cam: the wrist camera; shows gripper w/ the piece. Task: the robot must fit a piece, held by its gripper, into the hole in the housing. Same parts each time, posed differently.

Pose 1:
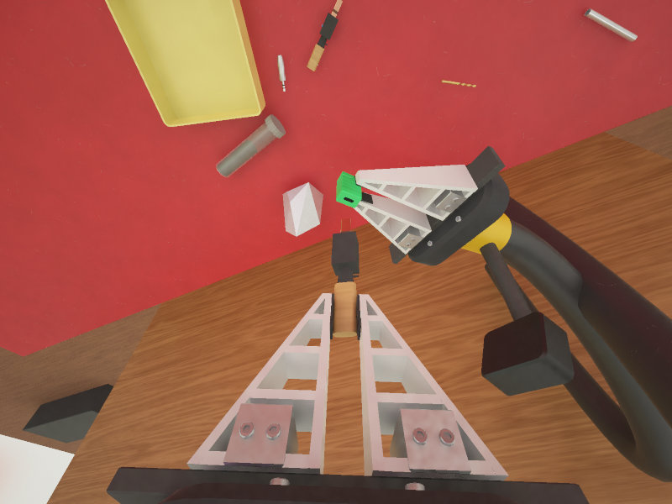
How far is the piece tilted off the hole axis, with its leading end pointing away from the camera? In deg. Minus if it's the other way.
0
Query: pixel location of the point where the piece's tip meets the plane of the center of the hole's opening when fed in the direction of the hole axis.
(346, 201)

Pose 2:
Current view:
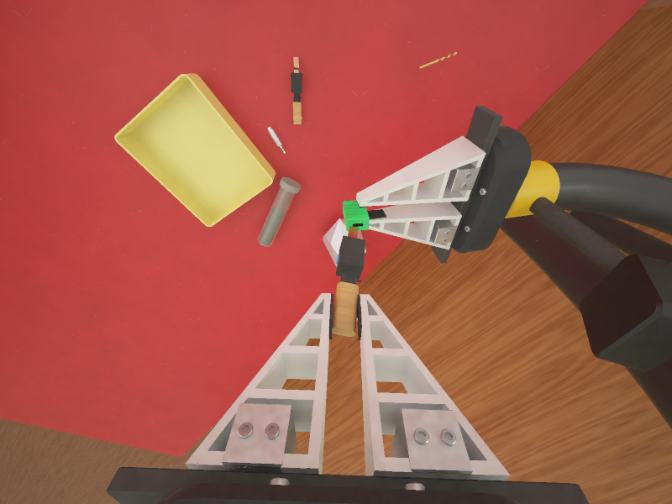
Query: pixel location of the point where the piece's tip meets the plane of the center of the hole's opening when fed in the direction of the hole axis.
(353, 225)

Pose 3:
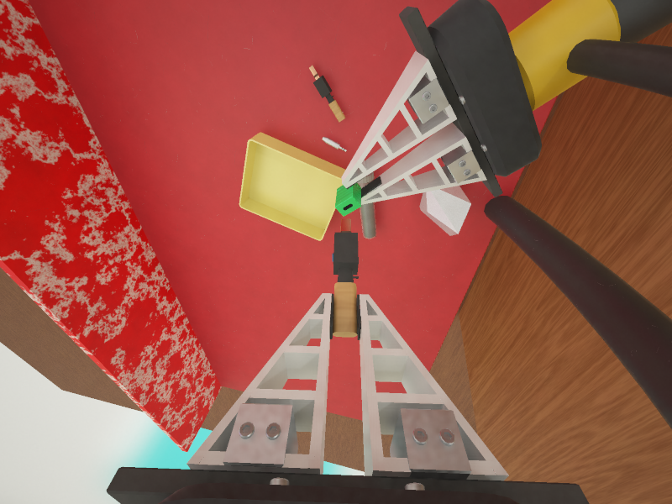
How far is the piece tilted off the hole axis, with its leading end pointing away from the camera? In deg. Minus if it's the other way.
-4
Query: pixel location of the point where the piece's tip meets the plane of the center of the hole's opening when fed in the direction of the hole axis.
(346, 208)

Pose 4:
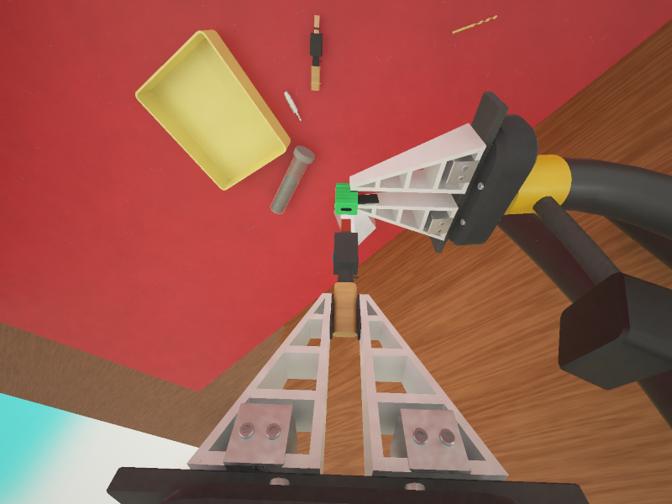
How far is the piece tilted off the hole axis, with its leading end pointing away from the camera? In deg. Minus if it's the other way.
0
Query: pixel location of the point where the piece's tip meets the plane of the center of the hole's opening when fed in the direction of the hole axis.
(346, 209)

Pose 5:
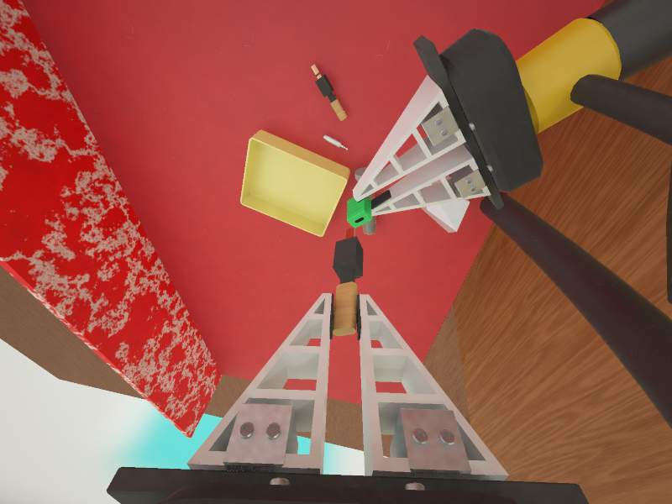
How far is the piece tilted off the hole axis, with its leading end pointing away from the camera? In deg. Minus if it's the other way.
+7
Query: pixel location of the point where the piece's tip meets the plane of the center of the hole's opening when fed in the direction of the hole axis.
(350, 216)
